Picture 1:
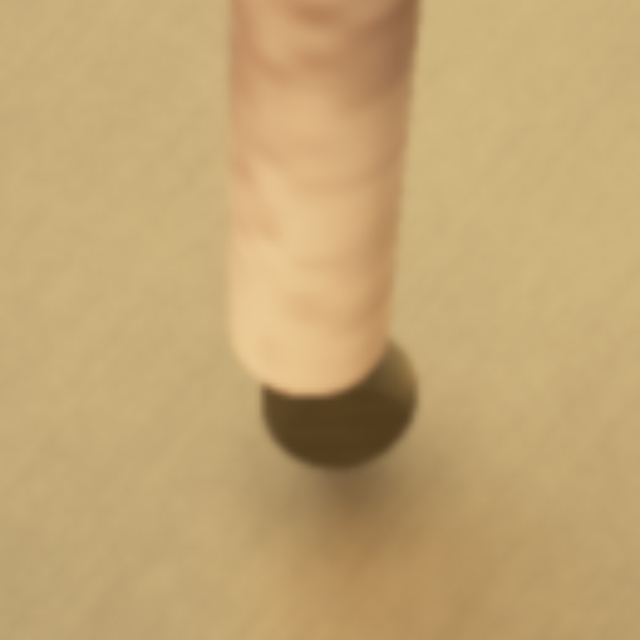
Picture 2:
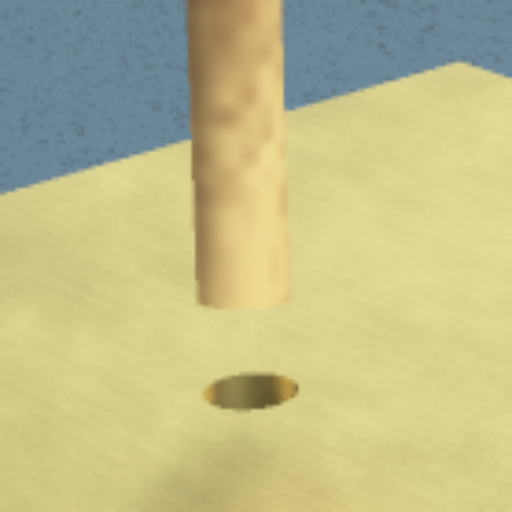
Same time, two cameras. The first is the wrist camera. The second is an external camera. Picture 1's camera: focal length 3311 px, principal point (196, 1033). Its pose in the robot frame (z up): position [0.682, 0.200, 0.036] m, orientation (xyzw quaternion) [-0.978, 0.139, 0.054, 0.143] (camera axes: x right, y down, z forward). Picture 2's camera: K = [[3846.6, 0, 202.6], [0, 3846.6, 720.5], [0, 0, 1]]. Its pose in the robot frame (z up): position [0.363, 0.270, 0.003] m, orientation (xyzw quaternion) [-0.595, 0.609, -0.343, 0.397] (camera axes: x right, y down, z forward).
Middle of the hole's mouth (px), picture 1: (339, 396)
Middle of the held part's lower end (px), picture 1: (309, 321)
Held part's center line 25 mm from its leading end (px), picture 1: (322, 55)
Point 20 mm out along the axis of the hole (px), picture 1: (296, 213)
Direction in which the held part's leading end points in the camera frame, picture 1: [0.01, 0.27, 0.96]
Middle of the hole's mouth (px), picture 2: (250, 391)
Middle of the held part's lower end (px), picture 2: (243, 299)
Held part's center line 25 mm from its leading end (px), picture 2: (234, 19)
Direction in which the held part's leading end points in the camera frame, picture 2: [0.04, 0.94, 0.33]
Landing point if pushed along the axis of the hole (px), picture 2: (250, 394)
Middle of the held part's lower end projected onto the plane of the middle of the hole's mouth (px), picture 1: (328, 400)

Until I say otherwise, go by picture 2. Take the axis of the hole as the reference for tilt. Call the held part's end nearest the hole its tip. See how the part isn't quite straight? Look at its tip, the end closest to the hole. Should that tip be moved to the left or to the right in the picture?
Right

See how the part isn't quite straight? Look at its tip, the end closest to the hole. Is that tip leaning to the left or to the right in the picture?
Left

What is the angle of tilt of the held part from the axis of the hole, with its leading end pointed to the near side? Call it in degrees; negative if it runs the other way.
+8

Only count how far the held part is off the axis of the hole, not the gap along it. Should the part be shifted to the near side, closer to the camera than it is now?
No

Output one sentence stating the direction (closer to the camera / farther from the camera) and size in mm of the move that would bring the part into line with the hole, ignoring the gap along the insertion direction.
Move it 0.6 mm farther from the camera.

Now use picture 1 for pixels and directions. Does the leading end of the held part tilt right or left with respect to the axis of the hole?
Left

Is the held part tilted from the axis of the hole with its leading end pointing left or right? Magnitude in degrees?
Left, 8°
